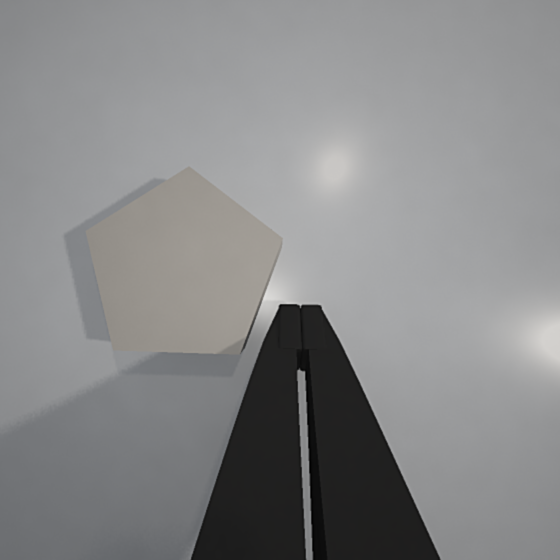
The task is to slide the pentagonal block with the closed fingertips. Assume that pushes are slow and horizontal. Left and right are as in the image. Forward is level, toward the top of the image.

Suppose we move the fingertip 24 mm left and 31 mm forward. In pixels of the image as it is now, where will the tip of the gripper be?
(246, 248)

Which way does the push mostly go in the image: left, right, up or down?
up

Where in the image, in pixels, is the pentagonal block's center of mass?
(189, 269)

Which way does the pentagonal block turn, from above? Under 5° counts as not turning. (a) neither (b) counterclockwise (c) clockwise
b

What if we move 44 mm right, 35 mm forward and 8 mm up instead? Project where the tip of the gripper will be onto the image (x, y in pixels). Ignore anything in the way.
(403, 234)

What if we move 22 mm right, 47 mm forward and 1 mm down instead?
(345, 215)
